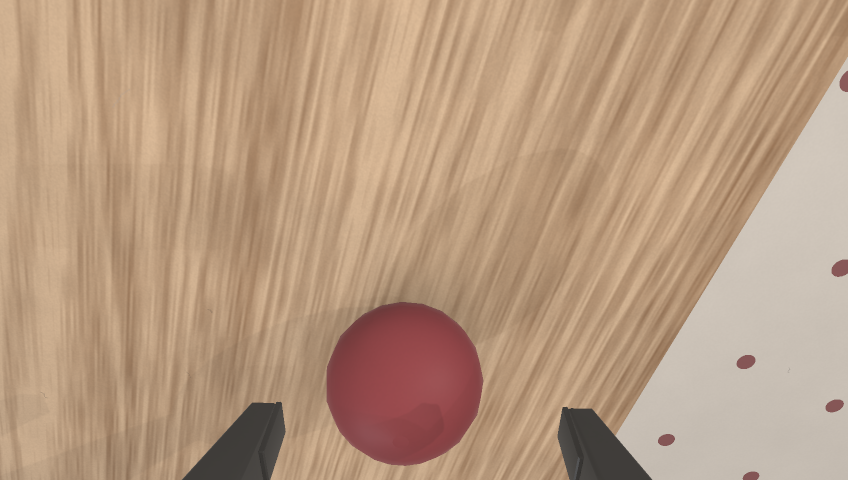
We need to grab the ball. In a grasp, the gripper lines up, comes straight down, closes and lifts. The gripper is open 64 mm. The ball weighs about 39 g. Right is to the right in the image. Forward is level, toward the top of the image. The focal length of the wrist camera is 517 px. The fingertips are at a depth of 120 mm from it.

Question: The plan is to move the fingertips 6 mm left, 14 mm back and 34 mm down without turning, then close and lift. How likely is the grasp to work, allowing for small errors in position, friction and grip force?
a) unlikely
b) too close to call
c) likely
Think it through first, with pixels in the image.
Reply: Open fingertips: (297, 366) and (508, 370)
Their height above the table: 30 mm
Way in: clear.
The fingers overlap it by 19 mm from their tips.
Width at the pads: 46 mm
Once gripped, the pads press on it about 15° from head-on.
Weight: about 39 g
Center of mass: (404, 380), 9 mm horizontally from the middle of where it's gripped
The pads can hold that.
Answer: c

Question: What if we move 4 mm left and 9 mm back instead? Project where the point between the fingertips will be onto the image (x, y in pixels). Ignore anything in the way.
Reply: (404, 448)

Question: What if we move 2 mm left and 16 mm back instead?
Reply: (412, 466)

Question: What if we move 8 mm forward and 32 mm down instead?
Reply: (423, 313)

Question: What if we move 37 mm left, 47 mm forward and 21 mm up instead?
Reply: (179, 293)

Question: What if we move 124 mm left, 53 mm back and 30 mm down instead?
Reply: (50, 467)

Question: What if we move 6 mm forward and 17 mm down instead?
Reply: (422, 351)

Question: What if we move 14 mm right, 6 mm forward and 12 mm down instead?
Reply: (479, 367)
